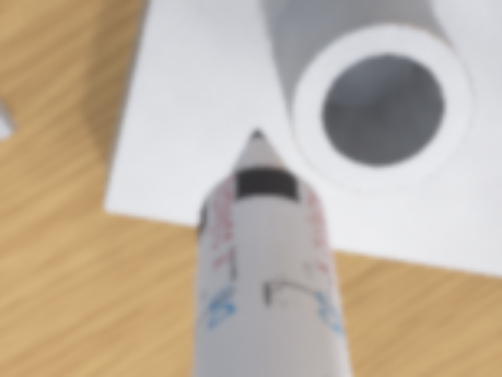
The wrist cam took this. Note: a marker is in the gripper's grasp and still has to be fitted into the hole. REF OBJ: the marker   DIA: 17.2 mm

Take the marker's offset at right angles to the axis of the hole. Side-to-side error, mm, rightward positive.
-19.6 mm

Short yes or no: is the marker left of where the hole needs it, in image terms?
Yes

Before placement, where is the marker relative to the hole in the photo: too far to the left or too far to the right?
It's too far to the left.

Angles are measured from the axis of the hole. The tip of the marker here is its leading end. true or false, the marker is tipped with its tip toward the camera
false

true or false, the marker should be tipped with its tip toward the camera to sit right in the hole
true

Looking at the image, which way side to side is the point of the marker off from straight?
Right

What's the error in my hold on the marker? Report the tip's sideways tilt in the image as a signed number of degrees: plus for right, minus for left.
3°

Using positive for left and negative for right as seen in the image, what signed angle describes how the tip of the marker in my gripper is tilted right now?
-3°
